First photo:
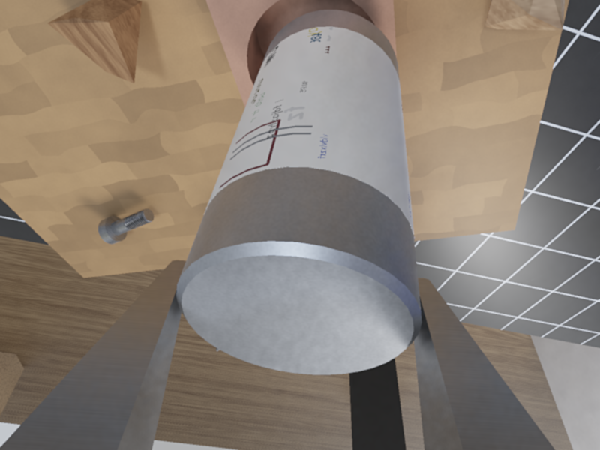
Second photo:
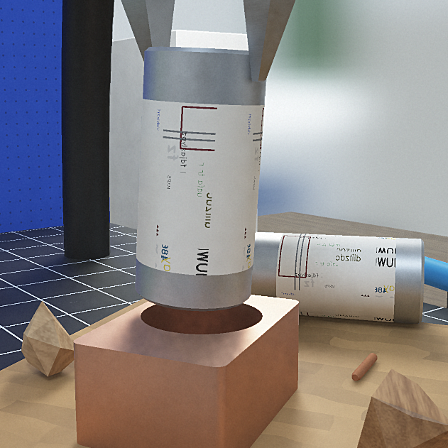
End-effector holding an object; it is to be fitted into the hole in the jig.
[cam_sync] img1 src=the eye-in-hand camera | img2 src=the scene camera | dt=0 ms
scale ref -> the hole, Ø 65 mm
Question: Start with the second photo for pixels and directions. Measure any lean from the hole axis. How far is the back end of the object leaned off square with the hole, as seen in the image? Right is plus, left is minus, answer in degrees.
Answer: 4°
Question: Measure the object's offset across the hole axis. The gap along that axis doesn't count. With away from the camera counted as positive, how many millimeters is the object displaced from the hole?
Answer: 6.0 mm
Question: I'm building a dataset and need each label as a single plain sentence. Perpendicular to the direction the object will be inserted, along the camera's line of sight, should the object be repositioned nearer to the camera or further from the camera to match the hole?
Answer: It should be repositioned nearer to the camera.
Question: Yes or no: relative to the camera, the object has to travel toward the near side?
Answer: Yes
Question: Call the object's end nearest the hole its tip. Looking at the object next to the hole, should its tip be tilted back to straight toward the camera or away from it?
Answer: Its tip should be tilted back toward the camera.
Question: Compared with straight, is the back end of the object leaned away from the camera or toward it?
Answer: Toward the camera
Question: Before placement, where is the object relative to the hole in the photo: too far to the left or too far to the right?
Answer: It's too far to the left.
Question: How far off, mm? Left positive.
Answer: 4.7 mm
